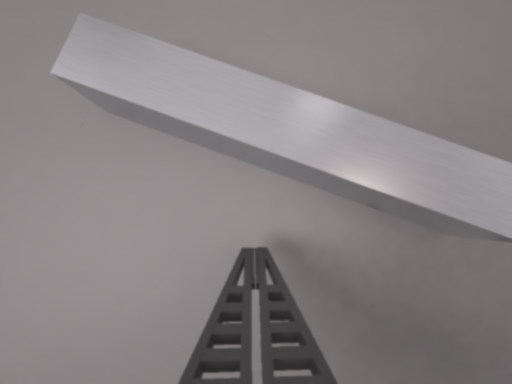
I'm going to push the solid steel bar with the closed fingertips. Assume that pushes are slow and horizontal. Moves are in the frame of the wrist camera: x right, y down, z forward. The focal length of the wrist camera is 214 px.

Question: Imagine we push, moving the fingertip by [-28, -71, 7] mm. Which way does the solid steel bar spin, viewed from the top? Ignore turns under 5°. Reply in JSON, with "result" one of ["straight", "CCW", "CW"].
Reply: {"result": "CW"}

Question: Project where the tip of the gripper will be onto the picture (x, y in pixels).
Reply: [194, 92]

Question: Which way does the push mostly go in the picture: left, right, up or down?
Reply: up

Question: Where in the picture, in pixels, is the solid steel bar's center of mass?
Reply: [287, 138]
